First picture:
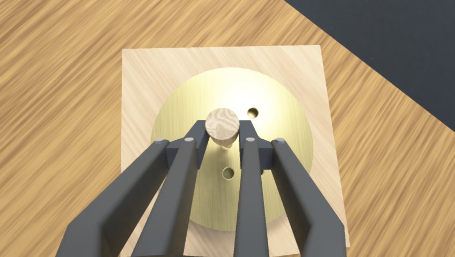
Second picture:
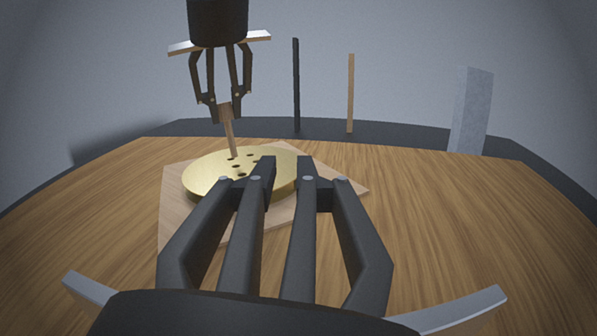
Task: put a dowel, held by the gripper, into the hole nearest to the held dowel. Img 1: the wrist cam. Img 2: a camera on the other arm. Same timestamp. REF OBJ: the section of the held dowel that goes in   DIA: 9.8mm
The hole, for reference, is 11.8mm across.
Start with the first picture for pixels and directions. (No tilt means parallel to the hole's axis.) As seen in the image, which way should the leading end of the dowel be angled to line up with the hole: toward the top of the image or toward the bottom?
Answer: top
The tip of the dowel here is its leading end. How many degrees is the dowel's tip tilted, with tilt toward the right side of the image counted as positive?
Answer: 5°
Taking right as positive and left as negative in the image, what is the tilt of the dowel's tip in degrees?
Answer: 5°
